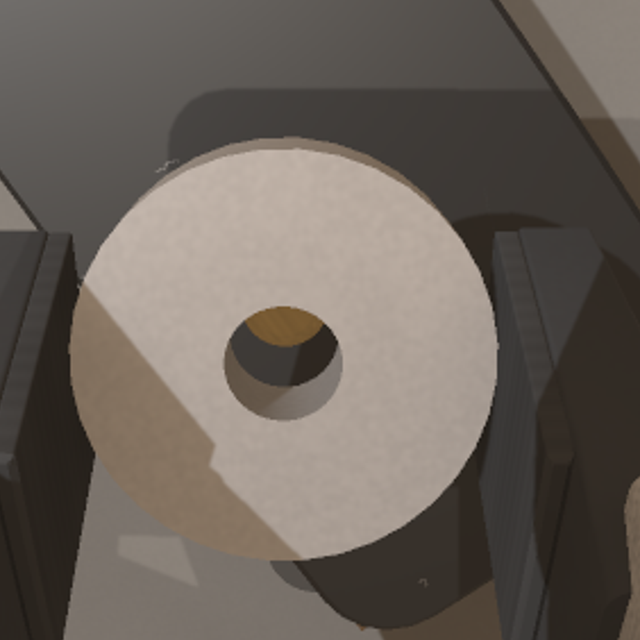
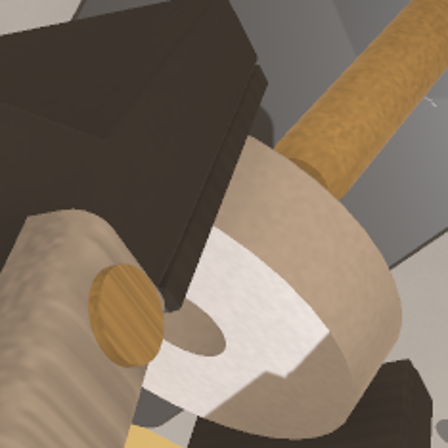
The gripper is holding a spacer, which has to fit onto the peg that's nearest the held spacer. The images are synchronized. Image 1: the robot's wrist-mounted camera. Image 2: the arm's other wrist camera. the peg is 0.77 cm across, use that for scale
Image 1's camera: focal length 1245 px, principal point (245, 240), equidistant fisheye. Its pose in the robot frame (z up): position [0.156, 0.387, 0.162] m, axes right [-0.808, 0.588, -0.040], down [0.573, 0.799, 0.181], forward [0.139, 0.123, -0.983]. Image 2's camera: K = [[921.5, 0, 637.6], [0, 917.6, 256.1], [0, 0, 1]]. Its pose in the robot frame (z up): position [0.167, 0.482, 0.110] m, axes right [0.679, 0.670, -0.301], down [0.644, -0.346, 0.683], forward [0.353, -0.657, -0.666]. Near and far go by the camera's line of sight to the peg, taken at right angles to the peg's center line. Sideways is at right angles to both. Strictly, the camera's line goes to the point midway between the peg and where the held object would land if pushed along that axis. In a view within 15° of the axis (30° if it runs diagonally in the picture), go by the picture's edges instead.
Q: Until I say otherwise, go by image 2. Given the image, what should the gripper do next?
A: It's lined up and straight, so guide it straight on.
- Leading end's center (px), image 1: (284, 334)
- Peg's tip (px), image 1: (284, 307)
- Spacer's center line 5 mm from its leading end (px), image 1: (283, 351)
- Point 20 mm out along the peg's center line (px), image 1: (282, 372)
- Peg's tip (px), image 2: (302, 179)
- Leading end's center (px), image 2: (238, 250)
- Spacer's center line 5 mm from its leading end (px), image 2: (202, 291)
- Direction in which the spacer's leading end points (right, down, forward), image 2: [0.30, -0.68, 0.67]
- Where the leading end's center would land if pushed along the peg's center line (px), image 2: (301, 178)
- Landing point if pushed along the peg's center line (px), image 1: (285, 305)
